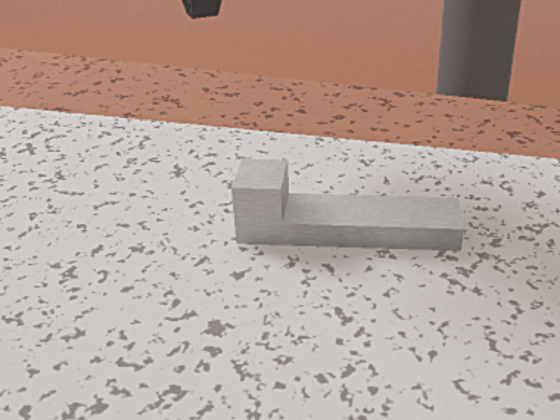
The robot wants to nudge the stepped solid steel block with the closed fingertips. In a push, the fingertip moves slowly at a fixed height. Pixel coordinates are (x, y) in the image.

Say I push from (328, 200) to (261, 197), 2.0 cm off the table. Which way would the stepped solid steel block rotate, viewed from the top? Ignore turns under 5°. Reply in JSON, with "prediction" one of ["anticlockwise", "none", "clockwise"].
{"prediction": "none"}
